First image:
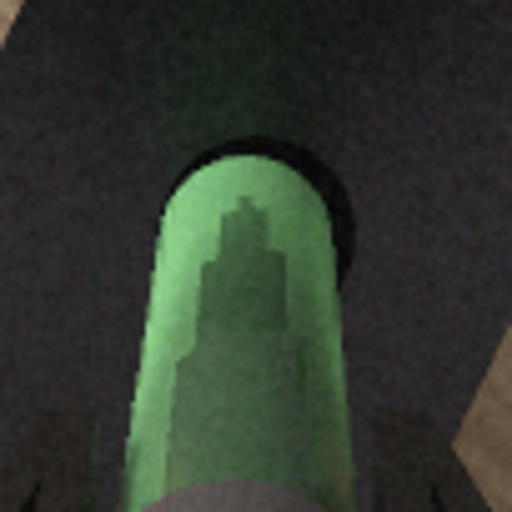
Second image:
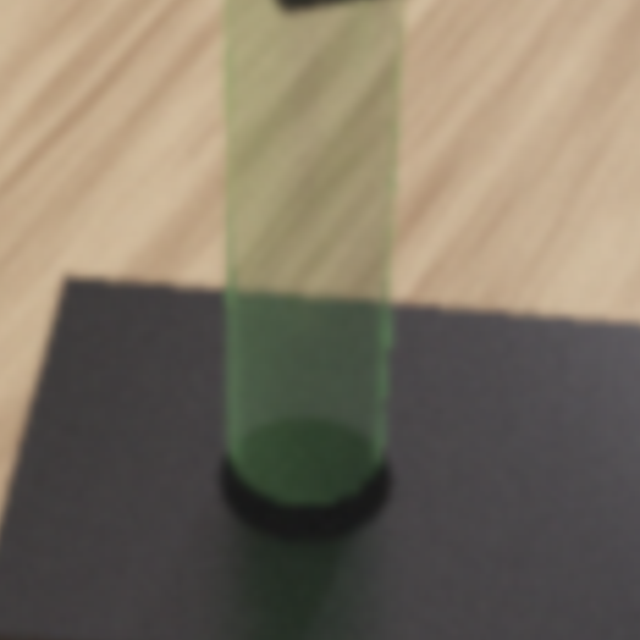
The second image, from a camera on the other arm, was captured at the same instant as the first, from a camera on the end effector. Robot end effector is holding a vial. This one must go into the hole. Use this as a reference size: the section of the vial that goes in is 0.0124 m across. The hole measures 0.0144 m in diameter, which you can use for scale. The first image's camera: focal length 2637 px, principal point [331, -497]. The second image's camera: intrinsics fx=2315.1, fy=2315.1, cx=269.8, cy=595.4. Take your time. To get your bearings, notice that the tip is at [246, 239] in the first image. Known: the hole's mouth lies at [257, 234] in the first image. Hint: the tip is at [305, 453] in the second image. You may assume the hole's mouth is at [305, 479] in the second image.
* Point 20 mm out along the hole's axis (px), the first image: [257, 318]
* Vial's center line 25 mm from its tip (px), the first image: [242, 349]
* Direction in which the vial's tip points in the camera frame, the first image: [-0.02, 0.00, 1.00]
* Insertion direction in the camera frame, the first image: [-0.03, 0.01, 1.00]
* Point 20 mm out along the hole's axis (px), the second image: [310, 294]
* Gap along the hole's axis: 2.1 mm
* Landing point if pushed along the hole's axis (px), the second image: [305, 471]
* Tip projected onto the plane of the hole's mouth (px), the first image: [246, 231]
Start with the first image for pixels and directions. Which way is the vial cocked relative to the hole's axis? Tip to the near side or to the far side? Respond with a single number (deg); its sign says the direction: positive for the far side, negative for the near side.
-0.1
